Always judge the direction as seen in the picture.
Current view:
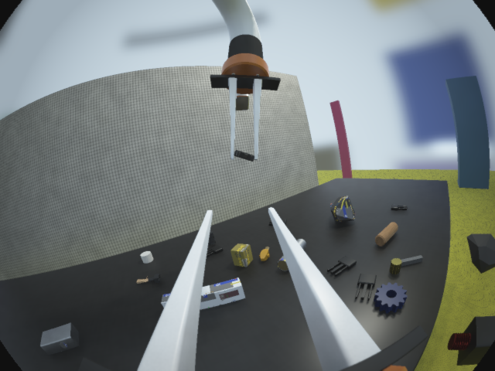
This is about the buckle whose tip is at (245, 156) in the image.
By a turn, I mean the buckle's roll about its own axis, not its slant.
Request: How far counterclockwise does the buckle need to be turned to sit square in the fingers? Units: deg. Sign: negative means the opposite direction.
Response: +16
